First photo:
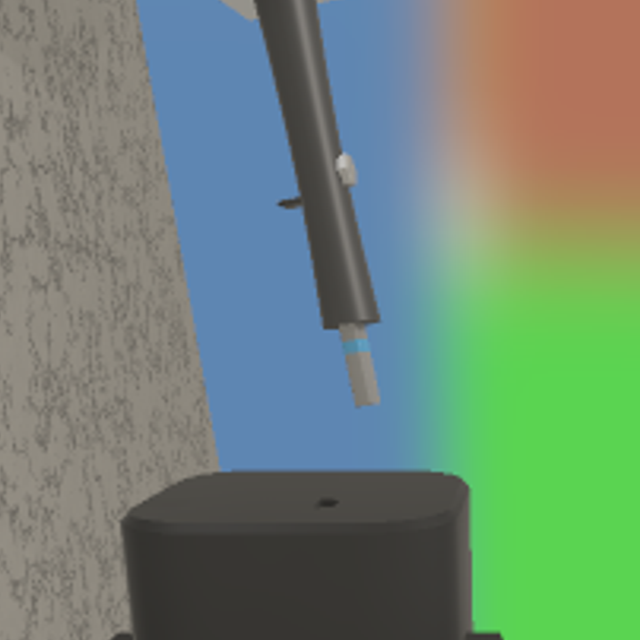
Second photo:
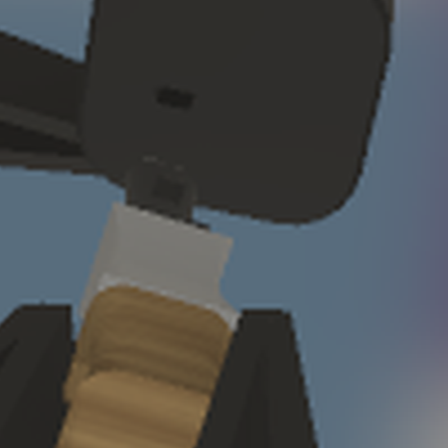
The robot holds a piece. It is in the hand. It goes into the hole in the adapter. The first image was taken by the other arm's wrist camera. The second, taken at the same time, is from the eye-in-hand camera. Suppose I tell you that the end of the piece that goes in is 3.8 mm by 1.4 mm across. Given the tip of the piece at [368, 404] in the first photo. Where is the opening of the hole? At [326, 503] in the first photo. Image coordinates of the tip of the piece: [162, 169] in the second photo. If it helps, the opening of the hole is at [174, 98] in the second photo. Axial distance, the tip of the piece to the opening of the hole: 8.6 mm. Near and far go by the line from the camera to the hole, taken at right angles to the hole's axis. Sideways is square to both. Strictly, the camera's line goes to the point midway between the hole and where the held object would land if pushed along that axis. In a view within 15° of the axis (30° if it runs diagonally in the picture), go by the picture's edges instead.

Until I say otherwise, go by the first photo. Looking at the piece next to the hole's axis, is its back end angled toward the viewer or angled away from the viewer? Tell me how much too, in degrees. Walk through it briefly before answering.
If it were straight, the piece would be seen about 84° from end-on
It's seen about 91° from end-on
Its back end leans 91 - 84 = 7° away from the viewer, so its tip points toward the viewer
=> away, 7°
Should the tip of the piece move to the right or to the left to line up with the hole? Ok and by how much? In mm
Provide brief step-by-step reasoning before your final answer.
Tip at [368, 404], hole at [326, 503]
Gap along the axis ≈ 8.6 mm
Pushed straight in, it lands at [373, 502]
Its miss has a component of 46.5 px to the right
Scale that way ≈ 11.28 px/mm
Offset = 46.5 / 11.28 = 4.1 mm
=> left, 4.1 mm
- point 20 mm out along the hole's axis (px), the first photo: [312, 267]
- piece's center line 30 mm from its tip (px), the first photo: [292, 36]
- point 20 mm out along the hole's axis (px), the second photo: [147, 178]
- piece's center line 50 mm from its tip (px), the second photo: [151, 347]
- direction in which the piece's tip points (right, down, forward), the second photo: [-0.16, -0.34, 0.93]
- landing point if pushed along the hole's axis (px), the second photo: [173, 135]
